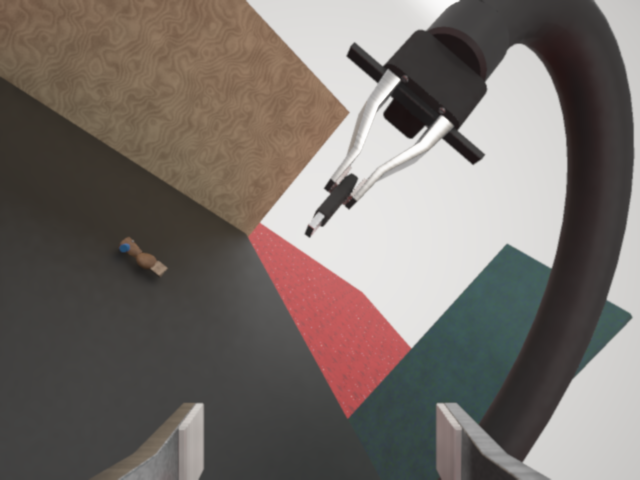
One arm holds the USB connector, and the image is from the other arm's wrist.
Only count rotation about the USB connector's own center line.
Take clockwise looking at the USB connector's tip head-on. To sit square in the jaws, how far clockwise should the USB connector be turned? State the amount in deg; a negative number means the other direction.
+9
